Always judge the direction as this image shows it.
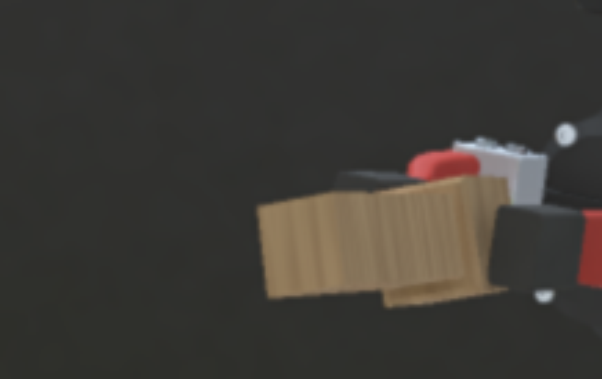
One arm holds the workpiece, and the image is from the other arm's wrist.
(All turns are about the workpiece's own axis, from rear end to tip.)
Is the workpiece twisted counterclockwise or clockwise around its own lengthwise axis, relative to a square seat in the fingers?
counterclockwise
